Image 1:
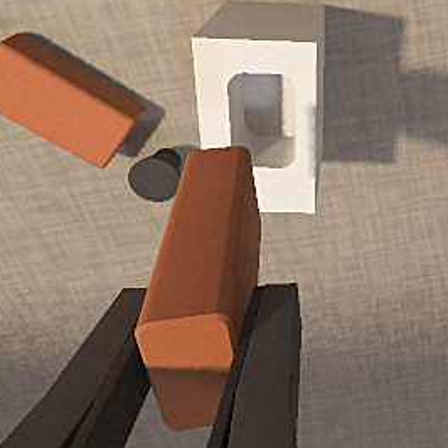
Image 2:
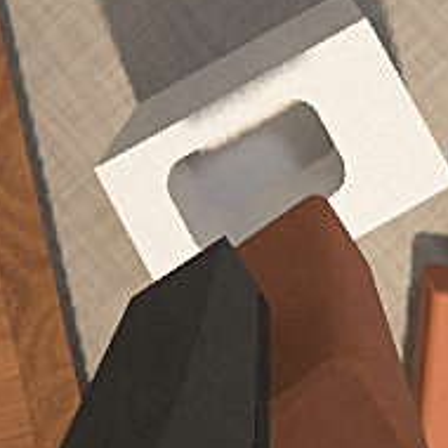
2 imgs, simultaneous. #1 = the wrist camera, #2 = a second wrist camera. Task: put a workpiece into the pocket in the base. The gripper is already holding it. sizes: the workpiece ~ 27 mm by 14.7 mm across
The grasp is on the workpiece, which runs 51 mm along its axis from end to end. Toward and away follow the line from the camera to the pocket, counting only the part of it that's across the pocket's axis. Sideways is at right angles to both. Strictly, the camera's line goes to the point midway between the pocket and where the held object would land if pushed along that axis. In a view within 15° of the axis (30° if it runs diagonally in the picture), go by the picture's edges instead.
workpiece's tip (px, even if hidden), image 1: [226, 192]
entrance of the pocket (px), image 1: [262, 122]
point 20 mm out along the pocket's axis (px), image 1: [251, 154]
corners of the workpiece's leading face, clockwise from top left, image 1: [189, 151], [246, 145], [259, 229], [207, 235]
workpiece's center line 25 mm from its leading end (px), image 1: [214, 264]
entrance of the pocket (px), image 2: [256, 177]
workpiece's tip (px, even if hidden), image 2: [270, 285]
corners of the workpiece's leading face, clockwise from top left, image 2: [170, 296], [318, 193], [370, 274], [220, 381]
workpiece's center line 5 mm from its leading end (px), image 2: [270, 299]
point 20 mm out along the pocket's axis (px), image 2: [253, 221]
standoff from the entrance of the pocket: 36.6 mm
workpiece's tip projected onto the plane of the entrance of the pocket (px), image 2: [271, 188]
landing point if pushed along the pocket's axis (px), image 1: [252, 126]

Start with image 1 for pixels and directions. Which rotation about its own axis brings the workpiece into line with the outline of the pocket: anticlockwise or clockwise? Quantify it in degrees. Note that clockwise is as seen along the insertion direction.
clockwise, 5°

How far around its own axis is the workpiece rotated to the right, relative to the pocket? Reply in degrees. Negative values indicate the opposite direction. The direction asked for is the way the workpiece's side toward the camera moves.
-5

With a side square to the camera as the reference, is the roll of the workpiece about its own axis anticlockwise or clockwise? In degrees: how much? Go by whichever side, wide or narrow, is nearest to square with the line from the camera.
anticlockwise, 16°

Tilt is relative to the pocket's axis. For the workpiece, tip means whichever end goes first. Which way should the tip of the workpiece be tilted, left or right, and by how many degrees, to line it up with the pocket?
Right, 7 degrees

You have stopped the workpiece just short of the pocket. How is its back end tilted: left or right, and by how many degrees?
Right, 7°

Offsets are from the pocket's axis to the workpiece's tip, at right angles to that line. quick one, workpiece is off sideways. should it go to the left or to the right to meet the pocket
to the right

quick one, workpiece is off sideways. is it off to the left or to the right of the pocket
to the left

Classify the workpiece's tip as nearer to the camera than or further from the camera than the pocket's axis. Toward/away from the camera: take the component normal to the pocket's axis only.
further
